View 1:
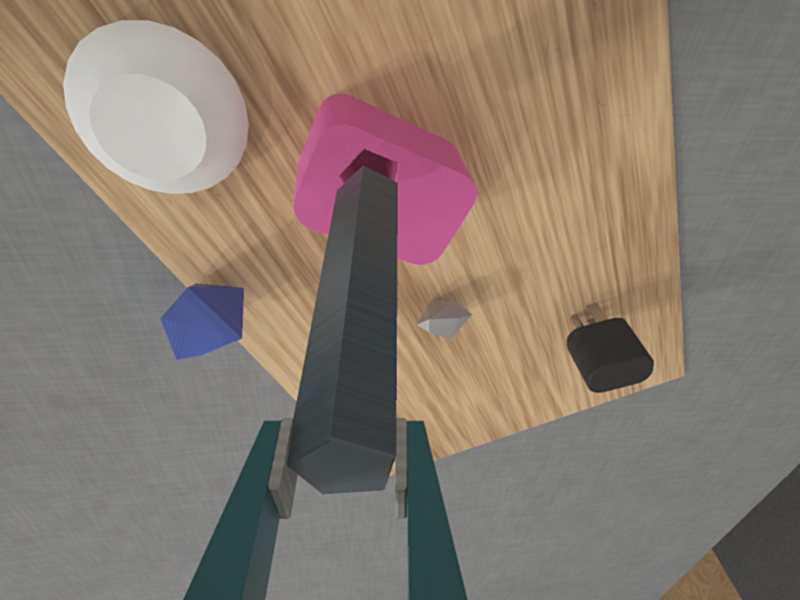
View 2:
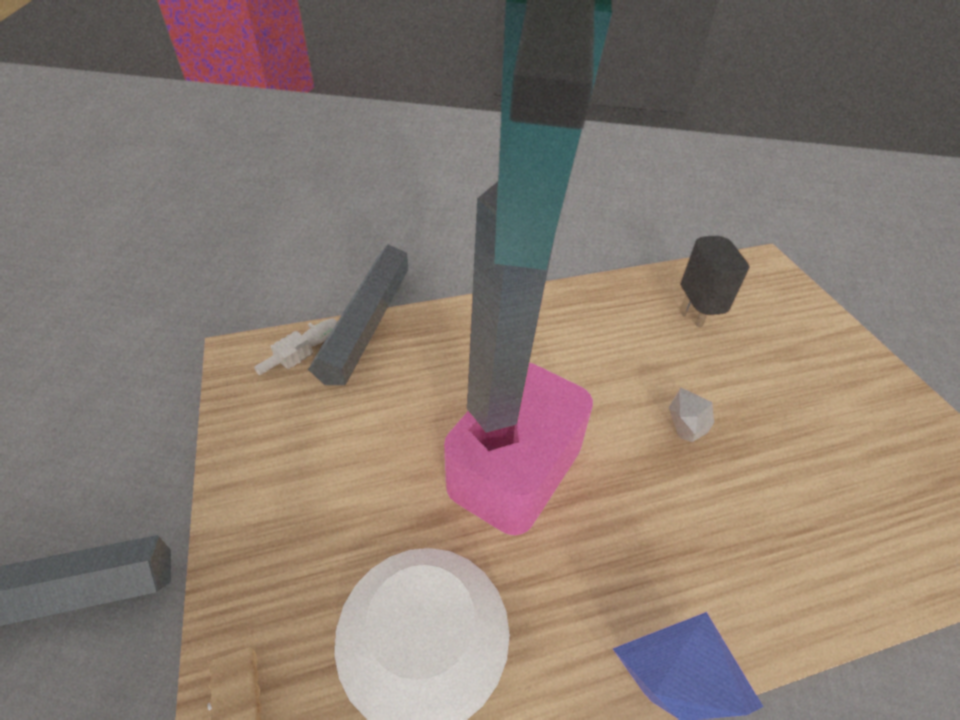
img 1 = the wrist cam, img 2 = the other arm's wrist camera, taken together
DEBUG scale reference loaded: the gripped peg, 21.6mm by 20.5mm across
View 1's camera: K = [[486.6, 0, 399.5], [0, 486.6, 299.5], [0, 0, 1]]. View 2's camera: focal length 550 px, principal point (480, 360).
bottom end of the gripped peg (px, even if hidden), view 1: (369, 194)
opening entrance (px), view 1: (370, 178)
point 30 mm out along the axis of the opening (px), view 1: (377, 218)
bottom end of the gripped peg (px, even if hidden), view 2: (494, 410)
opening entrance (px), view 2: (495, 428)
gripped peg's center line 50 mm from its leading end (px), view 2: (503, 333)
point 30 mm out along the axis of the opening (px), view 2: (499, 383)
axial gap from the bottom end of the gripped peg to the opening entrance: 15.0 mm
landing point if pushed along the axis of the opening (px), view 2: (492, 431)
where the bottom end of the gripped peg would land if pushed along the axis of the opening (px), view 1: (366, 175)

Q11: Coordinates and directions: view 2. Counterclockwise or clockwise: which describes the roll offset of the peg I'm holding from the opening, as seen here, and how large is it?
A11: Clockwise, 2°.

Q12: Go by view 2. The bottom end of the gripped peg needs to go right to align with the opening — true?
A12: yes

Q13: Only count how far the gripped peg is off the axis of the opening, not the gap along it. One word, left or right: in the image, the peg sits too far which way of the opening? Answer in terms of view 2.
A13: left

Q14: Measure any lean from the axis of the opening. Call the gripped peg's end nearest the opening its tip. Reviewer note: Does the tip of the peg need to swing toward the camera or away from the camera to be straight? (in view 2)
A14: The tip needs to swing 7° toward the camera.

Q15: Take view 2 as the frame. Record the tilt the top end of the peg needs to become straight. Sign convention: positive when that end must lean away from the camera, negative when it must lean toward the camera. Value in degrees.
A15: 7°

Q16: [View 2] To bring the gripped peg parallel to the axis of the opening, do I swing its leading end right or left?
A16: right

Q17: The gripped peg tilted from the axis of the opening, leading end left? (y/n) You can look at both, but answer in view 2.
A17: yes

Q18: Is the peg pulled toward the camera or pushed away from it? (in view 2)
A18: pulled

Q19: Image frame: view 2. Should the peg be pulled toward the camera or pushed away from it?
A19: pushed

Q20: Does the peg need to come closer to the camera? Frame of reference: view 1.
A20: No.

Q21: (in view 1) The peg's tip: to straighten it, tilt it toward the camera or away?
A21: Away, by 2°.

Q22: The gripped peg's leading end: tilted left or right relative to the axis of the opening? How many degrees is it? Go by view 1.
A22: right, 7°

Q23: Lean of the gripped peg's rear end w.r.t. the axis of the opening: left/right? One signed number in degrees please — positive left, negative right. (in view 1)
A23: 7
